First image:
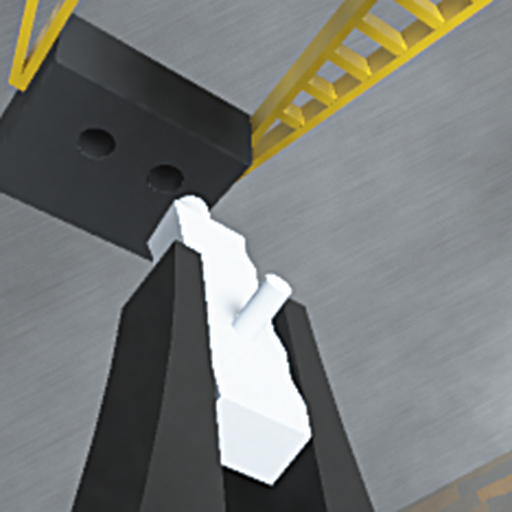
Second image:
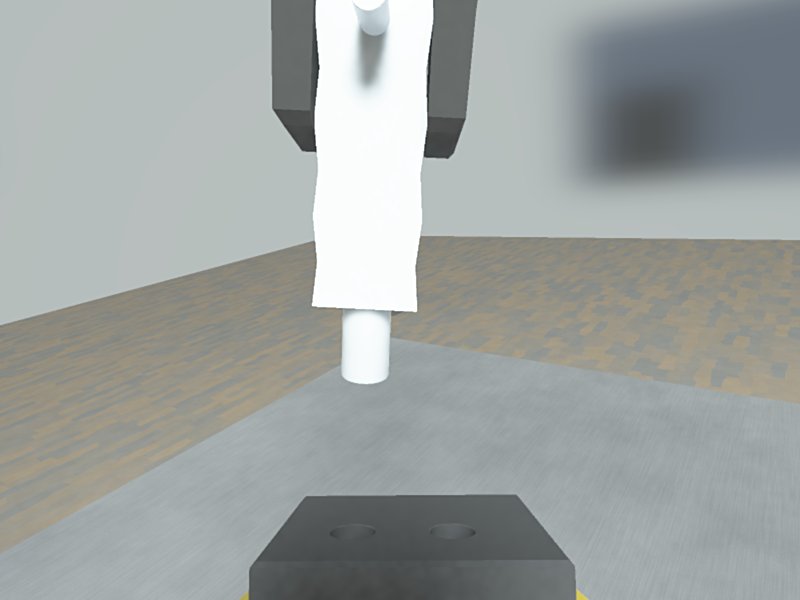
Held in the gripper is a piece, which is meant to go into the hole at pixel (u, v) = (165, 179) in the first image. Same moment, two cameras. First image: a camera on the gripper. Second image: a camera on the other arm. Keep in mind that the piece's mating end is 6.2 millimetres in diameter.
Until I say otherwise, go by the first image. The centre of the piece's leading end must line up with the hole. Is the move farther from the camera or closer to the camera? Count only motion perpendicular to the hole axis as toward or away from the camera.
farther
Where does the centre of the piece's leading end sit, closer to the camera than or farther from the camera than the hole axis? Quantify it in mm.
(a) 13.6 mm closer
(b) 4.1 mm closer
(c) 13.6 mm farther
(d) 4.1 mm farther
a
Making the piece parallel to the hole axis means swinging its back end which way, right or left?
left
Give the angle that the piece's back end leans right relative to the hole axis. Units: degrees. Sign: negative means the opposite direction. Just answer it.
7
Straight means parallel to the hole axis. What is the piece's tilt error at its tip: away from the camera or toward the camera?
The tip is off by 19° away from the camera.
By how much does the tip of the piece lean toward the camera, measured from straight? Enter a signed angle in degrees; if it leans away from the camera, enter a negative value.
-19°
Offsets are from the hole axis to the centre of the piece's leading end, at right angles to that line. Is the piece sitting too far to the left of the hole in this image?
No
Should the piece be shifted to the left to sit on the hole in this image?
Yes
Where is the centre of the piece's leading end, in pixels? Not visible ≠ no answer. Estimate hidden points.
[188, 213]
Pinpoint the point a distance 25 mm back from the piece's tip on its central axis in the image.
[207, 288]
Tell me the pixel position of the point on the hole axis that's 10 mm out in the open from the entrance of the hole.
[163, 214]
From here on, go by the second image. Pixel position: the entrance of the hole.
[352, 531]
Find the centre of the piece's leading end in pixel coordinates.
[364, 375]
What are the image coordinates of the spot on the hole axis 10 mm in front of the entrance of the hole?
[352, 464]
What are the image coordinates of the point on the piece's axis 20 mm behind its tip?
[370, 222]
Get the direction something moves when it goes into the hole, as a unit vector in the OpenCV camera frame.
[0.01, 0.99, -0.12]
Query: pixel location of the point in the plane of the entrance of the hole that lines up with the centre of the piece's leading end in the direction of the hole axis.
[365, 567]
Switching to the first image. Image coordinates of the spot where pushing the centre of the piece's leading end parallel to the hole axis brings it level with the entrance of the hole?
[191, 123]
